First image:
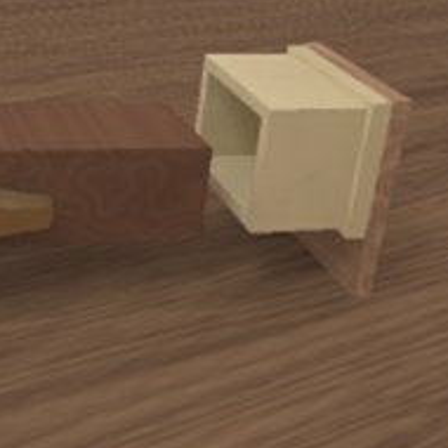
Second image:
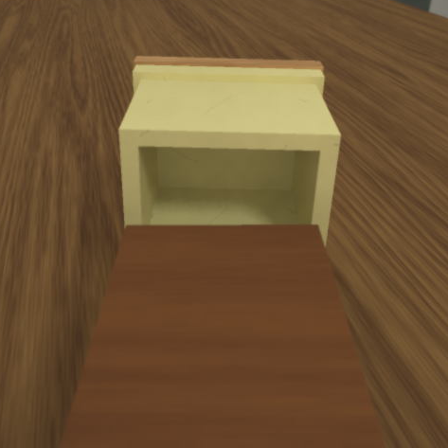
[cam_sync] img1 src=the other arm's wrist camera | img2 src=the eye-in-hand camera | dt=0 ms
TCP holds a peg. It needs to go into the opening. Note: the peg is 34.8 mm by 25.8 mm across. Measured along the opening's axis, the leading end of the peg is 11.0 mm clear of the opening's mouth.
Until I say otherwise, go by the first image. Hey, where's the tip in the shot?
[183, 167]
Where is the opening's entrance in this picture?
[226, 138]
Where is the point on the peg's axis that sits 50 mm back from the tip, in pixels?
[4, 170]
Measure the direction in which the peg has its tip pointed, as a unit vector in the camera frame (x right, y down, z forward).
[0.97, 0.00, 0.22]
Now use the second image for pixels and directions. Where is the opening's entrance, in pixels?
[227, 205]
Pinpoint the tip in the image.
[222, 277]
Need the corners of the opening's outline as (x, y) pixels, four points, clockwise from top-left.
[138, 146], [320, 150], [307, 258], [143, 254]
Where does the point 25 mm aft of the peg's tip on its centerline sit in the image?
[222, 408]
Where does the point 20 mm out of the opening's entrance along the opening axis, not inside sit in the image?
[228, 278]
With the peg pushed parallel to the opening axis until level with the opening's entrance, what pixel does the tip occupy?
[222, 238]
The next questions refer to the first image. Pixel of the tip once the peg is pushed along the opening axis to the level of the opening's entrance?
[221, 166]
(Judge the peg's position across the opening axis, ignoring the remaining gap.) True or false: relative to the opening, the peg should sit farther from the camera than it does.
False
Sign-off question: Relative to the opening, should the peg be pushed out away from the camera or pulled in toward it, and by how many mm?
In toward the camera, 4 mm
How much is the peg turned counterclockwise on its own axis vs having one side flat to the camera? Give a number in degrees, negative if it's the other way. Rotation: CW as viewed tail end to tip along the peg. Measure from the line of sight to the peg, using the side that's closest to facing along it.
-23.6
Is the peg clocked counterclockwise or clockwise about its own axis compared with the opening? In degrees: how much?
Counterclockwise, 1.7 degrees
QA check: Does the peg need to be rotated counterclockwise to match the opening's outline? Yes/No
No
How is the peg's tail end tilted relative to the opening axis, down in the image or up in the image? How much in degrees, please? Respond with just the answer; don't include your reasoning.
Up, 0.7 degrees
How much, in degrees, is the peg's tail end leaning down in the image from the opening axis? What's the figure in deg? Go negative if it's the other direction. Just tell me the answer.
-0.7
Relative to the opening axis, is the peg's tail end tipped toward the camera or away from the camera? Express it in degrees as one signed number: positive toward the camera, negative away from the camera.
0.4
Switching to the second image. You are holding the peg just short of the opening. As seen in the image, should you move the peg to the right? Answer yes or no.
Yes
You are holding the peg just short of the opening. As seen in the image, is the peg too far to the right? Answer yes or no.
No
